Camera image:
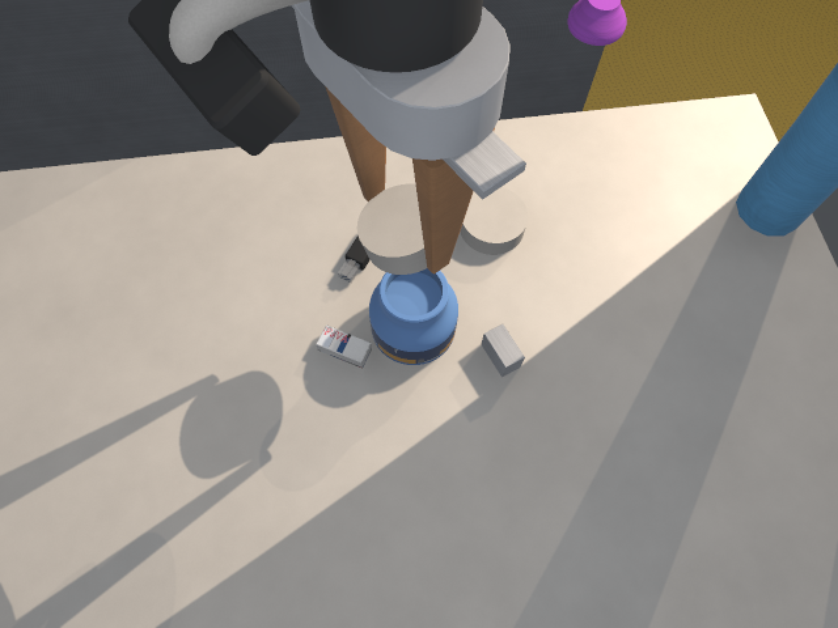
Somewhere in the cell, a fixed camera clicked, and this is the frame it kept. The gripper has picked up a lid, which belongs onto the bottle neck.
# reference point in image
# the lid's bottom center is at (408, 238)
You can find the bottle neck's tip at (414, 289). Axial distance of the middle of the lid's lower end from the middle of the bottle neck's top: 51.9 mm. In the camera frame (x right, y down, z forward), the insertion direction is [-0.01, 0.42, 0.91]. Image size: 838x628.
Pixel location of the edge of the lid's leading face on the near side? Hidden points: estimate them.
(407, 274)
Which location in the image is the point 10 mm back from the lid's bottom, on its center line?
(404, 228)
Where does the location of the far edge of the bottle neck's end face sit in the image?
(414, 260)
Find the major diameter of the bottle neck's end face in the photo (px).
67
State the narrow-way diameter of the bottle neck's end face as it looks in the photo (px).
60
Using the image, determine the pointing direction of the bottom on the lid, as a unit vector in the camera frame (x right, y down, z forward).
[0.23, 0.49, 0.84]
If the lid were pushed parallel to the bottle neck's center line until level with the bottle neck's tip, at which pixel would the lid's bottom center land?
(408, 277)
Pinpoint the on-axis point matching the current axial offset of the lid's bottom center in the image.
(414, 251)
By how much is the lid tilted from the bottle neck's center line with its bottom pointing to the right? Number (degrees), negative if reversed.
13.9
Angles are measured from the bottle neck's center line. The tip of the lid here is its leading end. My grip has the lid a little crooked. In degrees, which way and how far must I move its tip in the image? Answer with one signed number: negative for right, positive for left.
13.9°
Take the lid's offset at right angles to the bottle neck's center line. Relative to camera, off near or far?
Far
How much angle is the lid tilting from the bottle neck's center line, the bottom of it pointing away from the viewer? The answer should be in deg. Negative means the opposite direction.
-5.8
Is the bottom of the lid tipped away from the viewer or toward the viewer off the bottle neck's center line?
toward
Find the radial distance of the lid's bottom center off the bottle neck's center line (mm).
10
